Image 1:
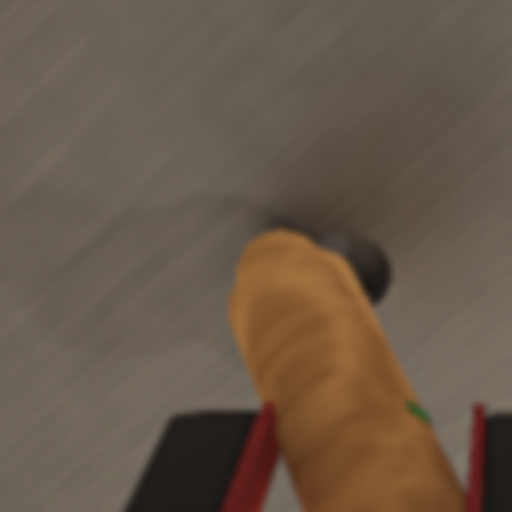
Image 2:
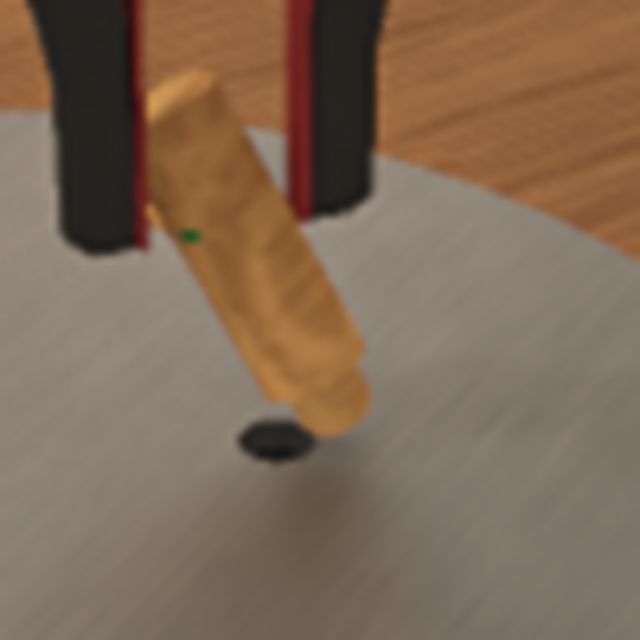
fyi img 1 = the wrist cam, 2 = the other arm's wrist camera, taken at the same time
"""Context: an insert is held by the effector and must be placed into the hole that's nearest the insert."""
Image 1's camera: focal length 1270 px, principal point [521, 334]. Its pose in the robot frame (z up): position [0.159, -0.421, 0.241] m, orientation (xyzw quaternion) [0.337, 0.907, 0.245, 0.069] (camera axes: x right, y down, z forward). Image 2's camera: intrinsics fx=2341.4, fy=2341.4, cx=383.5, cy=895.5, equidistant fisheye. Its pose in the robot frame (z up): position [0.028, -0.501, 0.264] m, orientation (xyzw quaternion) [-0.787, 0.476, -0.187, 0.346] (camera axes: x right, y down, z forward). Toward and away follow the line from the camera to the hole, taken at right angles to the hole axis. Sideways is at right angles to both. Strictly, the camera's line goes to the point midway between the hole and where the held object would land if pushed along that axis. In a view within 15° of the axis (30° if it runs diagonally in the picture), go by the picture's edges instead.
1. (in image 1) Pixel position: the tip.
[274, 259]
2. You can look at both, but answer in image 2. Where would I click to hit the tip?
[343, 418]
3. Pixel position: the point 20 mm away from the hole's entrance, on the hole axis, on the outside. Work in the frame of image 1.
[317, 371]
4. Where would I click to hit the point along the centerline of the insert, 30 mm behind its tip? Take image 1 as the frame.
[376, 486]
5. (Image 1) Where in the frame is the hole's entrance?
[348, 273]
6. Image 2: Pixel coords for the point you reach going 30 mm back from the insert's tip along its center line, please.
[206, 181]
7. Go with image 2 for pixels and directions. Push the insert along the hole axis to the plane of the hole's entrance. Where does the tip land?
[342, 443]
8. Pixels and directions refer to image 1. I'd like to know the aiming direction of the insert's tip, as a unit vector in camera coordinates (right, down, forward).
[-0.39, -0.62, 0.68]
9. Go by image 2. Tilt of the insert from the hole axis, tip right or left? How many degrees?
right, 28 degrees
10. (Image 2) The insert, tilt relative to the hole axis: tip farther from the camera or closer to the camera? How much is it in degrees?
closer, 7 degrees
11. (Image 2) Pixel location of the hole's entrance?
[277, 440]
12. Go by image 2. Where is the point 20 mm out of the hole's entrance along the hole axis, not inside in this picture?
[277, 277]
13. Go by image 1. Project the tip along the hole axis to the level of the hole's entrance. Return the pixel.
[280, 246]
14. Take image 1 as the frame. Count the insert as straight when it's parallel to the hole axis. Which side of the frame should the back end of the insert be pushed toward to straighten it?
Left
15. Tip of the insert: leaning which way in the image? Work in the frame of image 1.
Left
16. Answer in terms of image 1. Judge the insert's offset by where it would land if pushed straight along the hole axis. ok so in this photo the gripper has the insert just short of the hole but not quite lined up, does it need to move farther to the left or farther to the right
farther to the right
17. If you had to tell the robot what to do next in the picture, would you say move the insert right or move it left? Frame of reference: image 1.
I'd say move it right.
